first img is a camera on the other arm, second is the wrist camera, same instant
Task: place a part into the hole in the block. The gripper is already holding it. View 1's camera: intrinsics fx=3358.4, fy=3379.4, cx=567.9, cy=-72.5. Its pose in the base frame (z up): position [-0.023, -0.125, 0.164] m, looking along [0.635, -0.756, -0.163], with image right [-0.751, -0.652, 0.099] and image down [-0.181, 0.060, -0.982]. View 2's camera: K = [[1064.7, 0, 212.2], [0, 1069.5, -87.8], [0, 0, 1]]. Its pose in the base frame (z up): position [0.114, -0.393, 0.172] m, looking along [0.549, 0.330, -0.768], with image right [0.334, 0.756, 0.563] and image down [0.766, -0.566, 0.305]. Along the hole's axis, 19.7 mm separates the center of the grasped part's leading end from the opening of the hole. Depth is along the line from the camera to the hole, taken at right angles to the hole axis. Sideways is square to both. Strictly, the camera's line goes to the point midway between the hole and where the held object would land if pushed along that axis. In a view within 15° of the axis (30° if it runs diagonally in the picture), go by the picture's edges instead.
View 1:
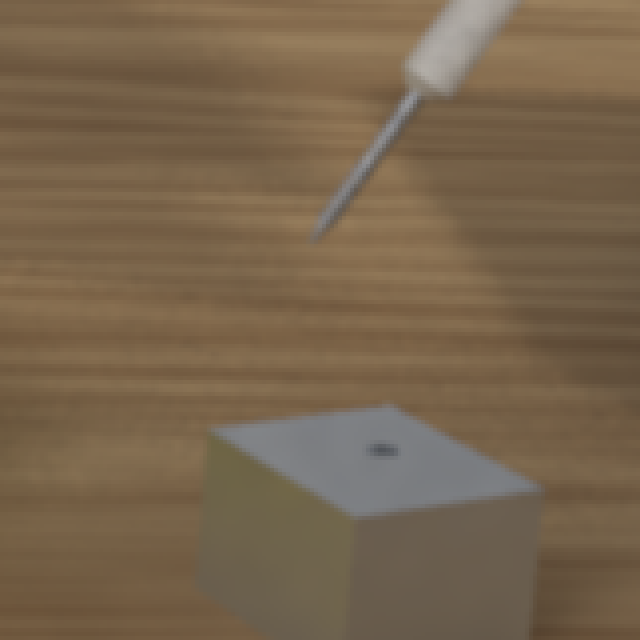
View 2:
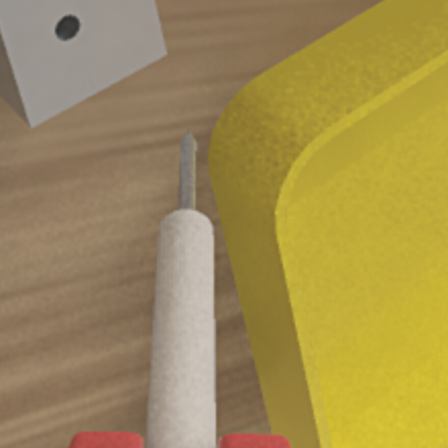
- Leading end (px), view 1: (309, 243)
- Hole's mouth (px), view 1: (383, 450)
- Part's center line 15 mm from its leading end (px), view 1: (396, 124)
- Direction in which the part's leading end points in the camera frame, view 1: [-0.59, 0.80, -0.10]
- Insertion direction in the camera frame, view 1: [-0.10, 0.98, 0.16]
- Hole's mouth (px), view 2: (67, 27)
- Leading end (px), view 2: (188, 130)
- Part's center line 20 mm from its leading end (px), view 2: (186, 230)
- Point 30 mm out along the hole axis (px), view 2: (187, 129)
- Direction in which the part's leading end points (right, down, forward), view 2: [-0.01, -0.36, 0.93]
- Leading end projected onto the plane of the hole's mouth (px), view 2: (113, 66)
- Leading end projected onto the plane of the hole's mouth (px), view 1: (293, 427)

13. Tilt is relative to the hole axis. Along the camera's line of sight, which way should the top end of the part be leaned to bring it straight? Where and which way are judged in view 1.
Toward the camera

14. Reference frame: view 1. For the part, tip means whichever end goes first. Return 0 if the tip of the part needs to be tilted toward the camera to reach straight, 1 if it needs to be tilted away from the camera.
1

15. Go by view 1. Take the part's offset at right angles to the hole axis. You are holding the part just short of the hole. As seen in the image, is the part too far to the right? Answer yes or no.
No

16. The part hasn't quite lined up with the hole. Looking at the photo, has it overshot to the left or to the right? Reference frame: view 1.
It has overshot to the left.

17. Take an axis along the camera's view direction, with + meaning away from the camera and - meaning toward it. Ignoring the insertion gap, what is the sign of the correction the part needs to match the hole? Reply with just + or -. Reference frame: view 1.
-

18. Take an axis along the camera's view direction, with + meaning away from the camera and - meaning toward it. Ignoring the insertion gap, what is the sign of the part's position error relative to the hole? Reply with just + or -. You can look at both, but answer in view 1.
+
